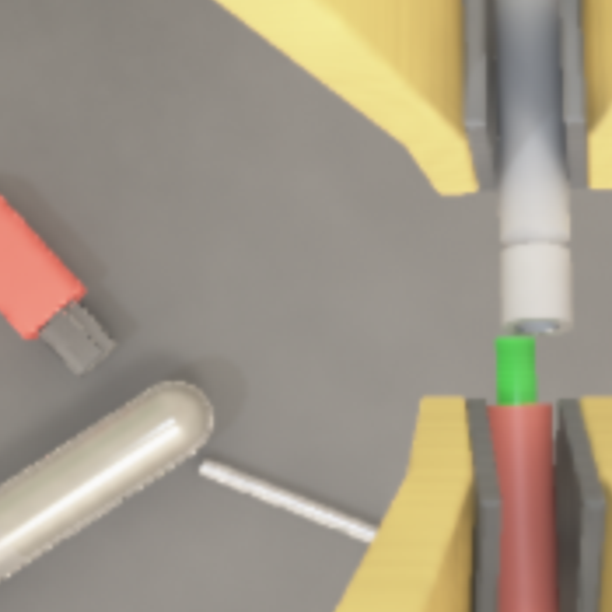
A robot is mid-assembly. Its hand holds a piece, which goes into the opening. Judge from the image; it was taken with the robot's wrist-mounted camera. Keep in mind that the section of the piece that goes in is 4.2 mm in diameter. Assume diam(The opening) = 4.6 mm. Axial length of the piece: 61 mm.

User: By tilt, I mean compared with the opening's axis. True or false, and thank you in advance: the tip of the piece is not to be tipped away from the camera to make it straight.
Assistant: False
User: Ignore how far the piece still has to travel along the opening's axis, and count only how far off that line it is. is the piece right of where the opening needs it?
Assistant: no
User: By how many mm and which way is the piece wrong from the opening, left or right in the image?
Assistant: 2.4 mm left
